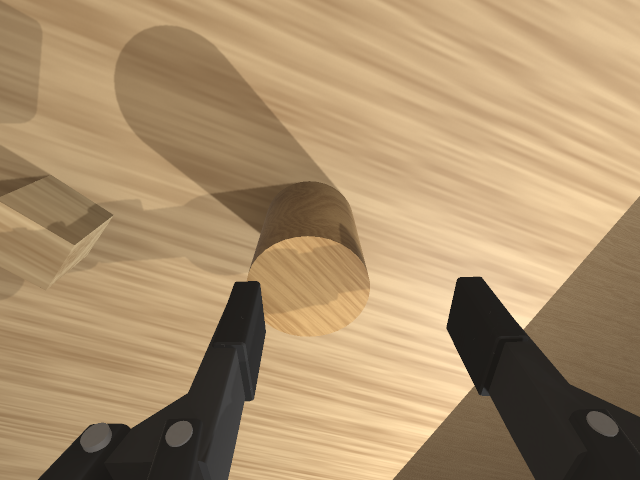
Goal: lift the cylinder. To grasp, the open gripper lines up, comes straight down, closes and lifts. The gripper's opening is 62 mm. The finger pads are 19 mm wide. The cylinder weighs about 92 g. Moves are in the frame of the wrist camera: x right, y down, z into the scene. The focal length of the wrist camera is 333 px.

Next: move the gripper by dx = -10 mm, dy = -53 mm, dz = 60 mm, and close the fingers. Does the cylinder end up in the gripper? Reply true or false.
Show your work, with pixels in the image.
Open fingertips: (264, 180) and (385, 178)
Their height above the table: 21 mm
Way in: clear.
The fingers overlap it by 47 mm from their tips.
They only catch its edge, so the first finger pushes it aside.
Answer: false

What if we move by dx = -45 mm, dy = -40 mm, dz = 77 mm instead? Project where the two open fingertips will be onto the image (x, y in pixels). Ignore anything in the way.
(207, 209) and (317, 206)

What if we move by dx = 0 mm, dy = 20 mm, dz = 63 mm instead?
(284, 321) and (403, 318)

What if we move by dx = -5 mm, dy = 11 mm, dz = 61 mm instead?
(273, 304) and (394, 302)

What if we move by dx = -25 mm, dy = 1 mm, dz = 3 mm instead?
(192, 308) and (374, 304)

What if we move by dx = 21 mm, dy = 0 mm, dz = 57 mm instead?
(323, 284) and (446, 282)

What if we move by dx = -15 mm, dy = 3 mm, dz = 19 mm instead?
(233, 305) and (393, 302)

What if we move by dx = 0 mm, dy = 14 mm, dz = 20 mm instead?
(272, 333) and (430, 330)

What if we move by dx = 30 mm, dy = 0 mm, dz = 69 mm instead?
(340, 281) and (455, 279)
